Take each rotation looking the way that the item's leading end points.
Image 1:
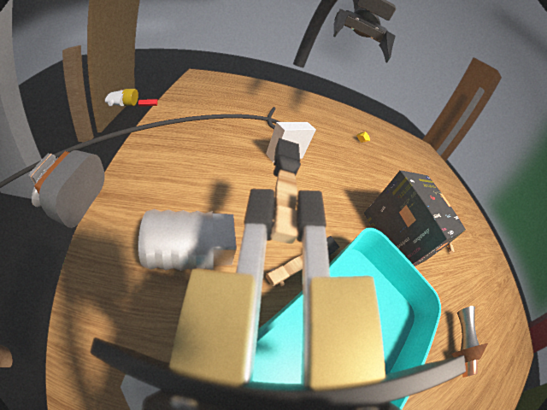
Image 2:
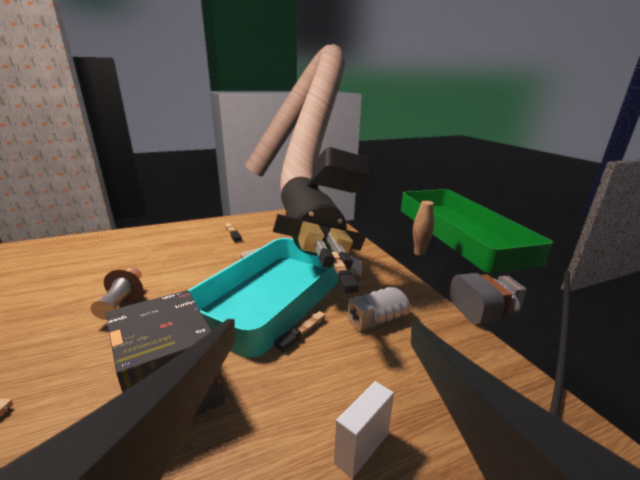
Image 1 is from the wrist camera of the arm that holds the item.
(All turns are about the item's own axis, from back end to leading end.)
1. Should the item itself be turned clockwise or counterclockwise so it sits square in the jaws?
counterclockwise
